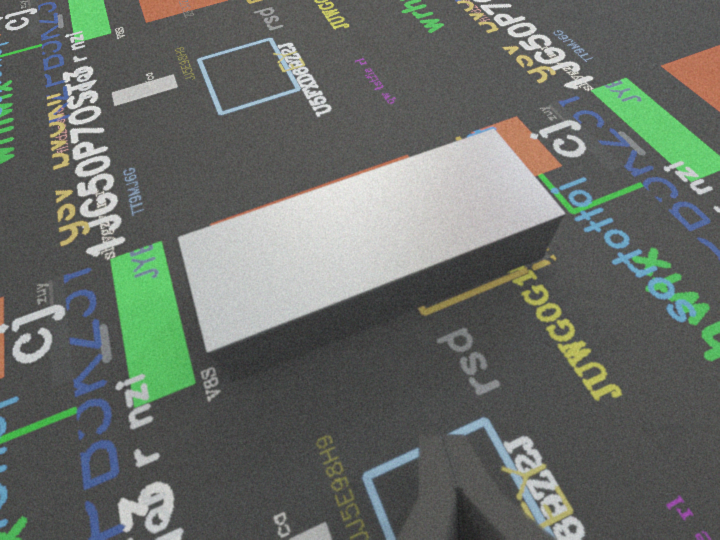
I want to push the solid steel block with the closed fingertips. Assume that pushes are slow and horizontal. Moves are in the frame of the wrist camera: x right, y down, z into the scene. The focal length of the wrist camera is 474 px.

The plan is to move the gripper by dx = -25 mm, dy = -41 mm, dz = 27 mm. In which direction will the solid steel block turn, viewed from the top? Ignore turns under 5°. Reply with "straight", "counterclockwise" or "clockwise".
clockwise
